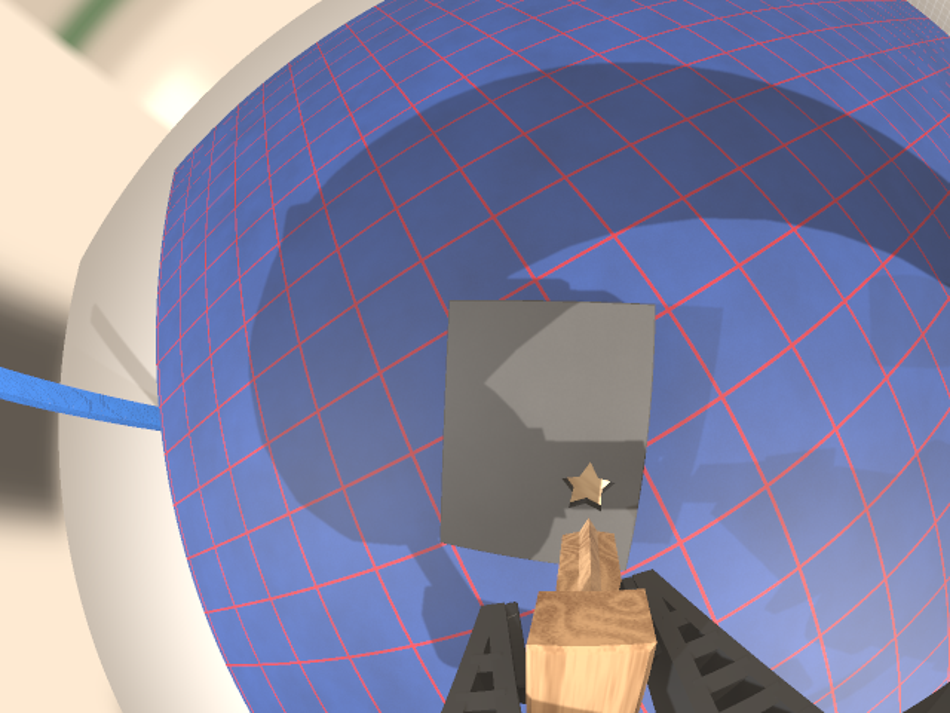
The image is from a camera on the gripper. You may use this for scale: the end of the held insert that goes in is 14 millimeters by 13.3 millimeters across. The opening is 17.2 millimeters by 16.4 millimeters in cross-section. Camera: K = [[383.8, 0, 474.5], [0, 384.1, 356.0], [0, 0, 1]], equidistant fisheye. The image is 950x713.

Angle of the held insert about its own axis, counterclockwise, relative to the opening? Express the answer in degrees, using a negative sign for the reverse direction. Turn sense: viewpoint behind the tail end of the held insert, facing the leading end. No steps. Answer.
6

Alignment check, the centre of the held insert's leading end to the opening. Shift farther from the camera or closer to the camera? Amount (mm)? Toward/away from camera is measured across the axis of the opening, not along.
7.8 mm closer

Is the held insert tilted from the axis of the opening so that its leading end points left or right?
left

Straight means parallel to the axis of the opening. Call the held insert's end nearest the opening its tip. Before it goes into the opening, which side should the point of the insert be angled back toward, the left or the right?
It should be angled back toward the right.
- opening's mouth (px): [587, 489]
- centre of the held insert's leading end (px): [588, 541]
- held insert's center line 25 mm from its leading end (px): [588, 593]
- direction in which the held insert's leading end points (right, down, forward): [0.26, 0.00, 0.97]
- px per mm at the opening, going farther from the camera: 2.9
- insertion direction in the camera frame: [0.33, 0.00, 0.95]
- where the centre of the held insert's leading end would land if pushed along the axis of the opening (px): [591, 512]
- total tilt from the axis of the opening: 4°
